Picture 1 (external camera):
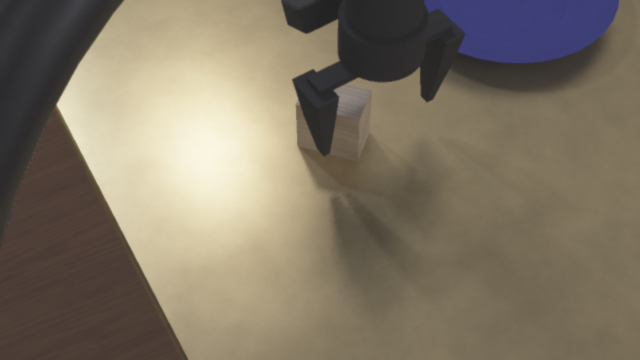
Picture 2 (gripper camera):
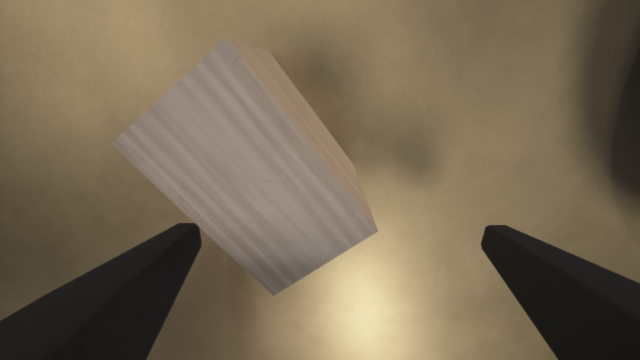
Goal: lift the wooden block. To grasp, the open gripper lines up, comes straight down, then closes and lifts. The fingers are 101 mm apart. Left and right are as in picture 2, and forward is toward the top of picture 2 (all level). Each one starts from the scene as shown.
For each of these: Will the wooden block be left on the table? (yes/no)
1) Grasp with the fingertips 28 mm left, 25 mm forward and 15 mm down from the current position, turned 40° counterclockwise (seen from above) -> no
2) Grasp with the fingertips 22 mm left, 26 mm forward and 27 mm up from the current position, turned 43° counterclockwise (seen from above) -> yes
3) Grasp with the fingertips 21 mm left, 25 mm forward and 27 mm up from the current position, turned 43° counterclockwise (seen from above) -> yes
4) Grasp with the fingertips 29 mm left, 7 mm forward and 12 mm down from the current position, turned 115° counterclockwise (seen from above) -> no
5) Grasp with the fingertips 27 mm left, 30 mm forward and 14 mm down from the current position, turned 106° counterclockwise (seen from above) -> no
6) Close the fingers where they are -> yes
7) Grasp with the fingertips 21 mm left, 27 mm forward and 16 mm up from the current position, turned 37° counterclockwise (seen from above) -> no
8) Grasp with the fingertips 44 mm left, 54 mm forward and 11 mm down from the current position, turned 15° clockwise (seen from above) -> yes
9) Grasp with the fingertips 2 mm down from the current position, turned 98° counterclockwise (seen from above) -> yes
